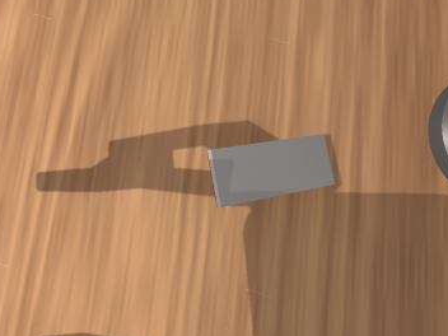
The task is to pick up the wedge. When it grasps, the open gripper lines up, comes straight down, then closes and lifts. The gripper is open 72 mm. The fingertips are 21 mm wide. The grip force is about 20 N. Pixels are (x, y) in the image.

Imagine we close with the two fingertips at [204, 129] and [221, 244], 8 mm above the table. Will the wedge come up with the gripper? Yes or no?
Yes
